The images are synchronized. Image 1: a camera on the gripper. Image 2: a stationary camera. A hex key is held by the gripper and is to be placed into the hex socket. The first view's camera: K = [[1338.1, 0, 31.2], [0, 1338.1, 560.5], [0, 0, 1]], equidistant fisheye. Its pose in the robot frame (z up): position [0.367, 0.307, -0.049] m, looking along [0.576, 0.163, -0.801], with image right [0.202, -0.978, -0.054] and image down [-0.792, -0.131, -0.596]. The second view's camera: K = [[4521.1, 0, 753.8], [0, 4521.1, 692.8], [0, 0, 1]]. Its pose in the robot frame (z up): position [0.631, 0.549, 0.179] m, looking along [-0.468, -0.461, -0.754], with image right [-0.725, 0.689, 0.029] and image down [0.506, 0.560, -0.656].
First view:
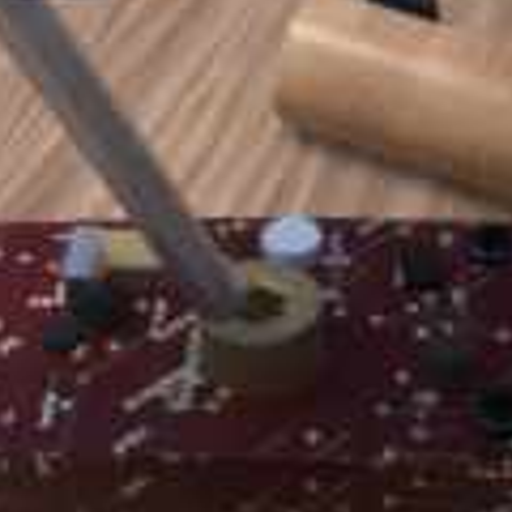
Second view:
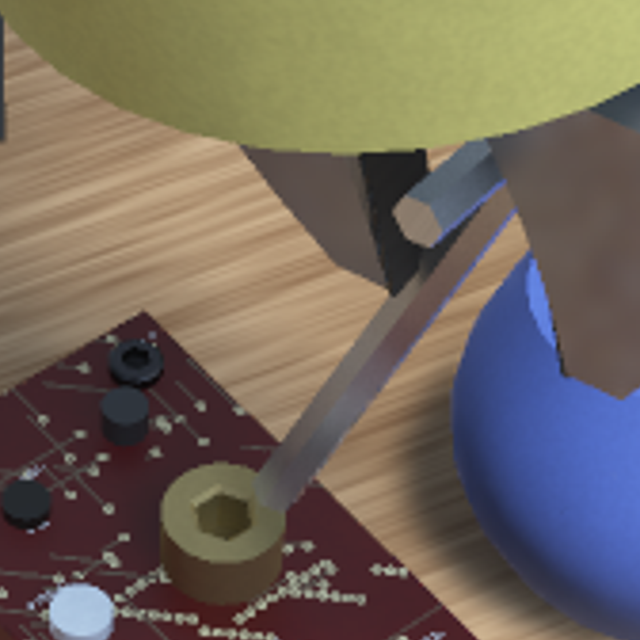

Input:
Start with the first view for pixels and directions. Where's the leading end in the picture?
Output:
[223, 306]
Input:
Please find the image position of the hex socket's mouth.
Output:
[257, 300]
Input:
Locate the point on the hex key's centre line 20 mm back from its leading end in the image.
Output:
[126, 163]
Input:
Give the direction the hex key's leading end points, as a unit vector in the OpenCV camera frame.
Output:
[0.48, 0.42, 0.77]
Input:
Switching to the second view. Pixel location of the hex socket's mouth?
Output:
[223, 512]
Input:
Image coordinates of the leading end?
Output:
[273, 492]
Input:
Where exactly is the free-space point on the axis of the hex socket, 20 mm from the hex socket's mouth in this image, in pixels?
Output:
[231, 380]
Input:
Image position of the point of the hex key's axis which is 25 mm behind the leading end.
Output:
[377, 353]
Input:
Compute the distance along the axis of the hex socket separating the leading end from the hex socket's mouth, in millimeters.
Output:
2.7
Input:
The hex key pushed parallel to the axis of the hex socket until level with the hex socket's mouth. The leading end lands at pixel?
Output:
[272, 509]
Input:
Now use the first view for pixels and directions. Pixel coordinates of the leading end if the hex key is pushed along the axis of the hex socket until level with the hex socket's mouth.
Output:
[226, 328]
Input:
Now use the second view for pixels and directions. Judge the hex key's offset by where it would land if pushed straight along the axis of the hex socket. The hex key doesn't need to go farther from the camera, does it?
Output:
No, it doesn't.
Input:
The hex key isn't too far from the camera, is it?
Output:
Yes, it is.
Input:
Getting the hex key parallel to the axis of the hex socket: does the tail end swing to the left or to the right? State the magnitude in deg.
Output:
19.3° left
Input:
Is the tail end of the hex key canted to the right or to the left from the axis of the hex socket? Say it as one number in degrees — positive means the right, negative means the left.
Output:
19.3
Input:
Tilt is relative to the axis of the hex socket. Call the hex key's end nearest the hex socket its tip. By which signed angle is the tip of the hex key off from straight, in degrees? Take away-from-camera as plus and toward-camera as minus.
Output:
+3.5°
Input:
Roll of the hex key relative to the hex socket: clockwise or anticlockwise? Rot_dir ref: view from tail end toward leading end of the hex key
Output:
anticlockwise
